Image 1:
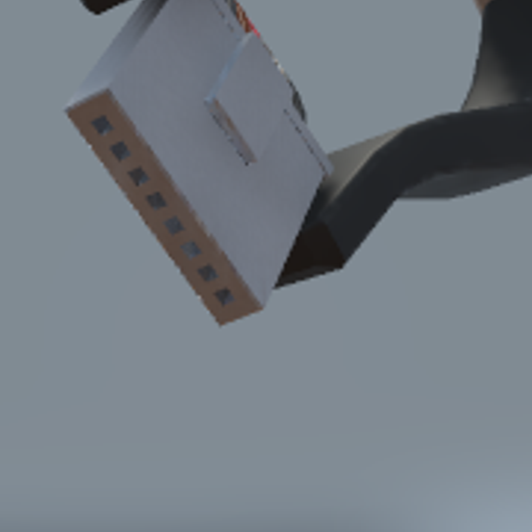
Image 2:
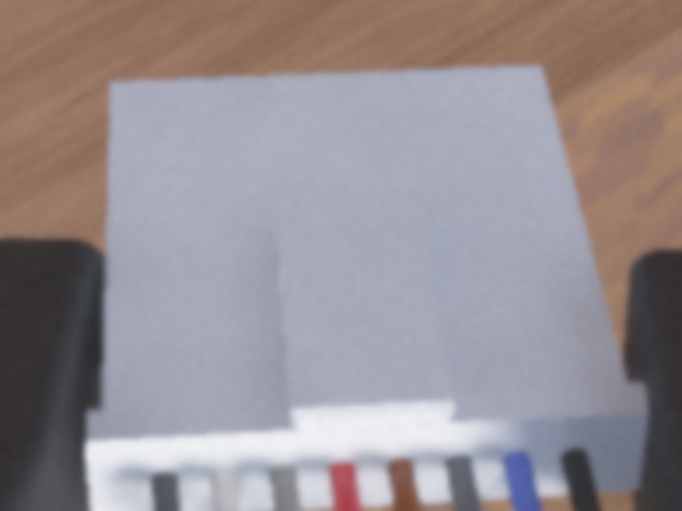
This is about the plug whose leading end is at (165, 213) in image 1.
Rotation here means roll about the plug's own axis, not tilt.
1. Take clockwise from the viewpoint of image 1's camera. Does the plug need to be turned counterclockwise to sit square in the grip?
No

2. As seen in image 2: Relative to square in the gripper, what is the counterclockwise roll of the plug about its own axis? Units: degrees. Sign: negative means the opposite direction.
-2

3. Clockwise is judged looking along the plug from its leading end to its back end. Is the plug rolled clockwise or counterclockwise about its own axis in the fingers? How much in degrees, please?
Counterclockwise, 2°

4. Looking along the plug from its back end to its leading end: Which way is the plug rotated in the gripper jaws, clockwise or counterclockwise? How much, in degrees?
Clockwise, 2°

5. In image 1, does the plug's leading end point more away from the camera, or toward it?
Toward
